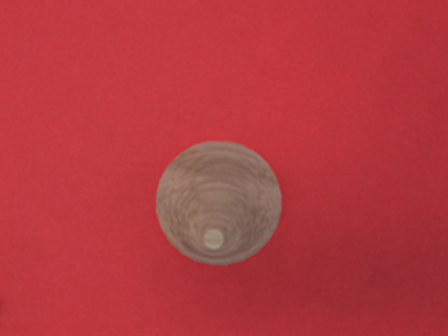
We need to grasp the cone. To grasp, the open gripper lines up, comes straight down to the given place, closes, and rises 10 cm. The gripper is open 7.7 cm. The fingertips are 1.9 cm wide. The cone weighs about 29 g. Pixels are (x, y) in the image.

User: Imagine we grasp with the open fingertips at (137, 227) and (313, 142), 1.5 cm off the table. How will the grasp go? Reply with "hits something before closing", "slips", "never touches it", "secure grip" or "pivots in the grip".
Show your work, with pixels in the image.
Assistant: Way in: clear.
The fingers overlap it by 4.4 cm from their tips.
Width at the pads: 4.1 cm
Once gripped, the pads press on it about 20° from head-on.
Weight: about 29 g
Center of mass: (217, 211), 0.7 cm horizontally from the middle of where it's gripped
The pads can hold that.
Answer: secure grip
